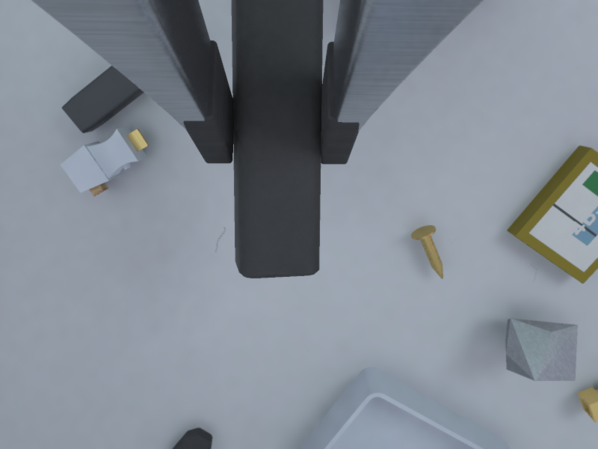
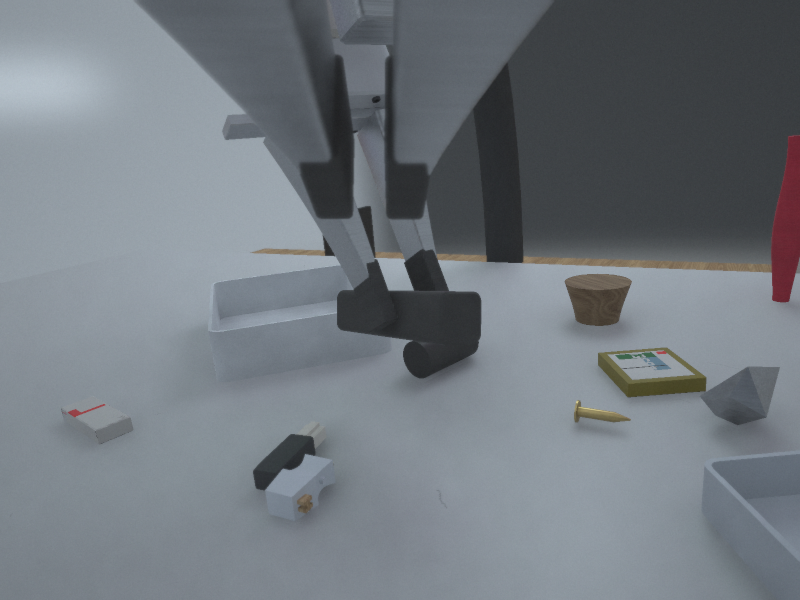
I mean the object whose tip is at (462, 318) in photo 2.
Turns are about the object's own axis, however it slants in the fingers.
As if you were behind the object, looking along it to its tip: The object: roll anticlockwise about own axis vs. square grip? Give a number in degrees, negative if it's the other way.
12
